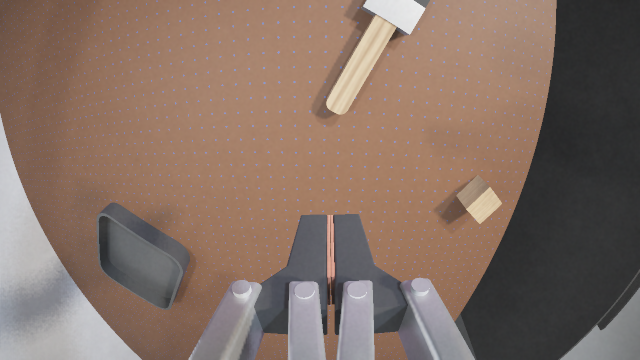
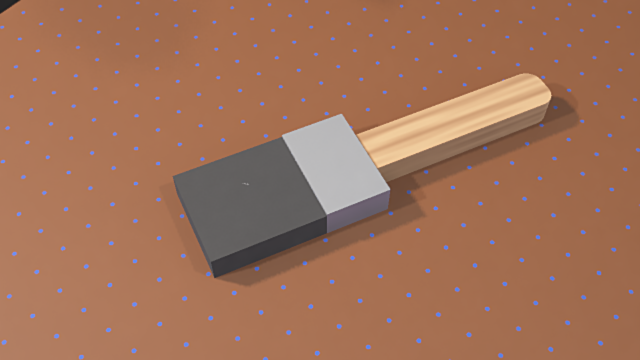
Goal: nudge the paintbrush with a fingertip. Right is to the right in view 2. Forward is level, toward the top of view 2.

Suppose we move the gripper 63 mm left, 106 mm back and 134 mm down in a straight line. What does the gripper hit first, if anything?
Nothing
